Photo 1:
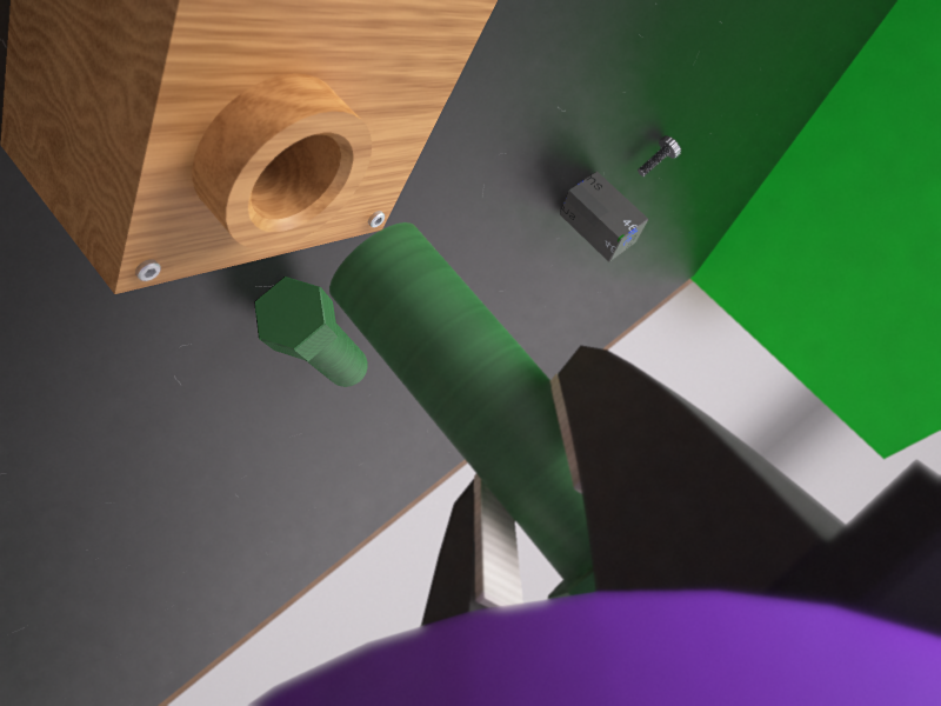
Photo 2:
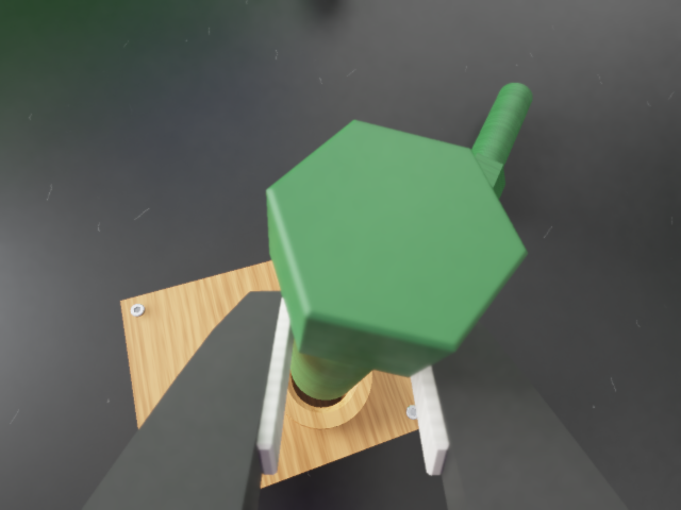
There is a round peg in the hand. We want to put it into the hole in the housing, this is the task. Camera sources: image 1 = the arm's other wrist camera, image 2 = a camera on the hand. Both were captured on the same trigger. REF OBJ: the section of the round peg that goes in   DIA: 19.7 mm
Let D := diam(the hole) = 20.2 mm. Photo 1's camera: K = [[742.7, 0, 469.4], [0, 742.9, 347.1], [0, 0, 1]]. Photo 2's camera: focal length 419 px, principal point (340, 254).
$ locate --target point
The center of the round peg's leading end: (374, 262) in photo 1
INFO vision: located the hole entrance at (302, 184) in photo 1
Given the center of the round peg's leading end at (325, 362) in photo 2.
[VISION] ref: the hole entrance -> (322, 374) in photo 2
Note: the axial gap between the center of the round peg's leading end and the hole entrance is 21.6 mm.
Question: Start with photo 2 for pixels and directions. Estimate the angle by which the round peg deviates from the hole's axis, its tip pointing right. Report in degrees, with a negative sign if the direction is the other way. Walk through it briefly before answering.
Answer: Tip at (325, 362)
50 mm back along its center line: (354, 306)
If it were straight, that would be at (340, 313)
The difference has a component of 13.9 px right
At about 5.9 px/mm, that's 13.9 / 5.9 = 2.4 mm
Its tail end leans asin(2.4 / 50) = 3° that way, so its tip points left
Answer: -3

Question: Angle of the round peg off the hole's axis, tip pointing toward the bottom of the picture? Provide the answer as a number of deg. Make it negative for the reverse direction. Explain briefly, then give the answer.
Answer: Tip at (325, 362)
50 mm back along its center line: (354, 306)
If it were straight, that would be at (340, 313)
The difference has a component of 6.6 px toward the top of the picture
At about 5.73 px/mm, that's 6.6 / 5.73 = 1.2 mm
Its tail end leans asin(1.2 / 50) = 1° that way, so its tip points toward the bottom of the picture
Answer: 1

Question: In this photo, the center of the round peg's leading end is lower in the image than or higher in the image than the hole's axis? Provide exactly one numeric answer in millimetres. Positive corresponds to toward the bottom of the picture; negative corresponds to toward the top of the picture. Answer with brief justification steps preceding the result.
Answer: Tip at (325, 362), hole at (322, 374)
Gap along the axis ≈ 21.6 mm
Pushed straight in, it lands at (322, 374)
Its miss has a component of 0.4 px toward the top of the picture
Scale that way ≈ 3.18 px/mm
Offset = 0.4 / 3.18 = 0.1 mm
Answer: -0.1

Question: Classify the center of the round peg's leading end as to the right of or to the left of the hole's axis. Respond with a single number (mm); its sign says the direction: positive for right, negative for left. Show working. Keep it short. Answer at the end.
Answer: Tip at (325, 362), hole at (322, 374)
Gap along the axis ≈ 21.6 mm
Pushed straight in, it lands at (322, 374)
Its miss has a component of 0.0 px right
Scale that way ≈ 3.09 px/mm
Offset = 0.0 / 3.09 = 0.0 mm
Answer: 0.0
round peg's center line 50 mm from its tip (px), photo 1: (558, 479)
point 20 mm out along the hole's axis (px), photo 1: (368, 256)
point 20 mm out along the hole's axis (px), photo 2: (325, 364)
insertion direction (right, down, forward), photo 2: [-0.08, 0.40, 0.91]
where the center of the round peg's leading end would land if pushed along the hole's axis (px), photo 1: (303, 184)
